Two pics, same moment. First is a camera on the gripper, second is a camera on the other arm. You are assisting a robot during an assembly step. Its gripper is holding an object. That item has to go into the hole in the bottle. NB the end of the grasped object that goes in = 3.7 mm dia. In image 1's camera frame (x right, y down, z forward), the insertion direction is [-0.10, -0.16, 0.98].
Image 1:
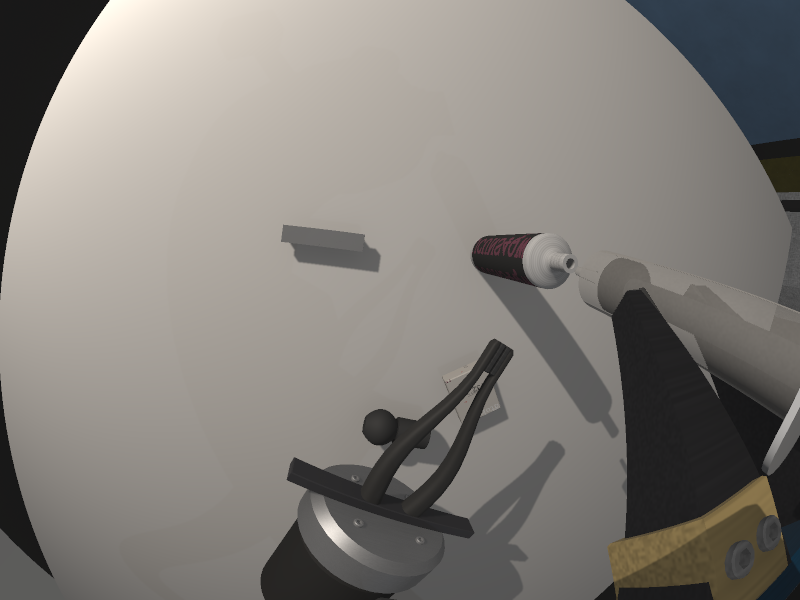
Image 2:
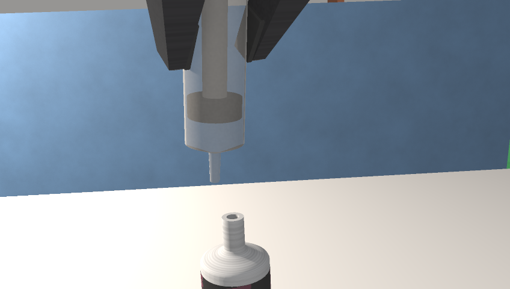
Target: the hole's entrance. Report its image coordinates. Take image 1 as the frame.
(570, 263)

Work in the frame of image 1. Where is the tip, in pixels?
(578, 271)

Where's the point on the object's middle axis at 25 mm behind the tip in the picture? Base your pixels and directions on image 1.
(627, 289)

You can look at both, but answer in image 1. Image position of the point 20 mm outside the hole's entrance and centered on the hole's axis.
(603, 267)

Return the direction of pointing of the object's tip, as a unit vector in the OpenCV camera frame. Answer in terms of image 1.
[-0.11, -0.27, 0.96]

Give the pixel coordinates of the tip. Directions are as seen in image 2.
(214, 181)

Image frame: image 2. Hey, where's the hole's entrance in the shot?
(232, 216)

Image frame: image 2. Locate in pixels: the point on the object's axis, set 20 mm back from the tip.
(214, 118)

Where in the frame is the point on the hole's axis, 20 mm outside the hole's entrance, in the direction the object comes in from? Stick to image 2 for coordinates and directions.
(229, 158)

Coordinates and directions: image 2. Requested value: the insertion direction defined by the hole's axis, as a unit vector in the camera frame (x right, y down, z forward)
[0.04, 0.97, 0.24]

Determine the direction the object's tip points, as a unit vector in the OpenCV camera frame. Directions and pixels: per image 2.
[-0.03, 0.95, 0.32]

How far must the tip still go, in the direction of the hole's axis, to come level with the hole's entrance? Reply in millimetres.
14 mm

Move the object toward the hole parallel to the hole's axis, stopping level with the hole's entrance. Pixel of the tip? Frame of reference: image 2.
(217, 223)

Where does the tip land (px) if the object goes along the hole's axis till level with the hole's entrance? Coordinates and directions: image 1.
(556, 267)

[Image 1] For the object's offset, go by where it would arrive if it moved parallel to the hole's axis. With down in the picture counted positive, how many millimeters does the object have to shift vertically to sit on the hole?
-2 mm

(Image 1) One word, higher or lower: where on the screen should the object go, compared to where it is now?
higher

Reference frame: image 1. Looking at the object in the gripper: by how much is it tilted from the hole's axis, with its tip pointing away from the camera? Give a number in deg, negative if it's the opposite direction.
-1

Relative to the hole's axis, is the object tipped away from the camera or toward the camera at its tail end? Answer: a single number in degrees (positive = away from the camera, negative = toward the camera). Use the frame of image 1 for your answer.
1

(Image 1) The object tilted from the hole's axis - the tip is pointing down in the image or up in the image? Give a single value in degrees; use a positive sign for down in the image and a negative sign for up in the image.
-6

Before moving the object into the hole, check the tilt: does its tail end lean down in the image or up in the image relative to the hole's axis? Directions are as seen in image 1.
Down

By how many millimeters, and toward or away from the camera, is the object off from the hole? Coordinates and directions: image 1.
6 mm toward the camera.

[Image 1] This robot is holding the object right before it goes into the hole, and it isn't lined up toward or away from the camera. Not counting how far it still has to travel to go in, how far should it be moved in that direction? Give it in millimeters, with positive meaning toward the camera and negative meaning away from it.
-6 mm

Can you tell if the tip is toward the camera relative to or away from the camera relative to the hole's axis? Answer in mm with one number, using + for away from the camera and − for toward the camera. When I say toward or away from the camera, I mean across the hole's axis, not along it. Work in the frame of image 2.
-4

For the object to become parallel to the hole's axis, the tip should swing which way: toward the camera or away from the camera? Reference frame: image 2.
Toward

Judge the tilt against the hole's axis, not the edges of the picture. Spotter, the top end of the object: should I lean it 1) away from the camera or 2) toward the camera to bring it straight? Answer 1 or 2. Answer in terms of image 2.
1
